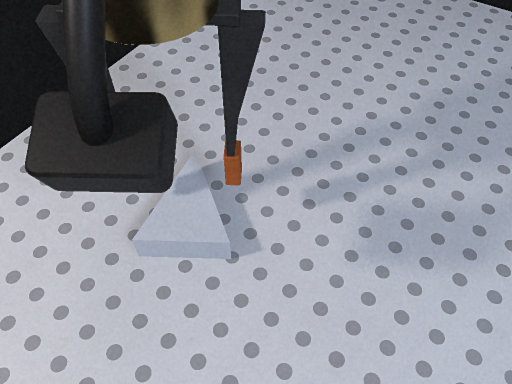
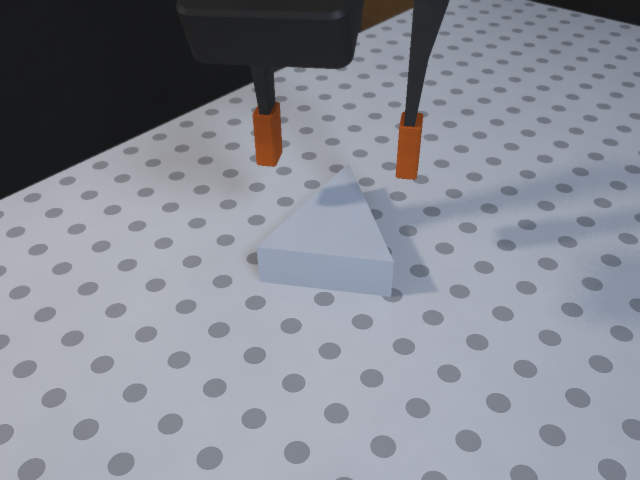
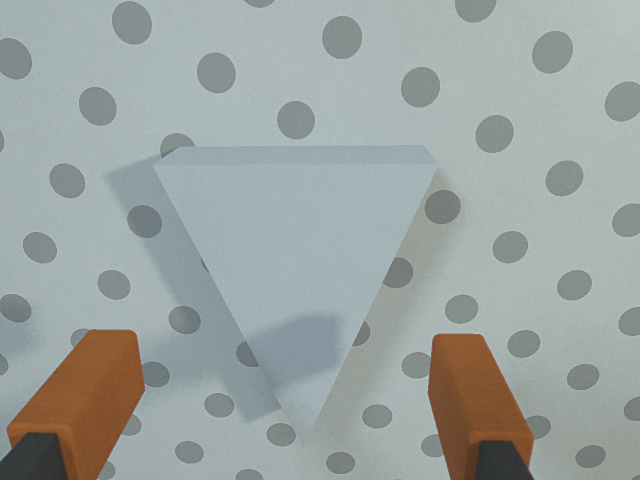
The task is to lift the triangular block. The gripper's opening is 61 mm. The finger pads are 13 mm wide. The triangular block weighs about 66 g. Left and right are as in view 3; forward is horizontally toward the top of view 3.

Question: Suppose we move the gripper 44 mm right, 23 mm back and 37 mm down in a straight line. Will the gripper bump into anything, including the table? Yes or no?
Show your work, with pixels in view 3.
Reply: Path of the gripper's tip: (284, 363) to (448, 356)
Height above the table: 55 mm to 18 mm
After 52 mm, a finger hits the triangular block at (315, 333).
Answer: Yes
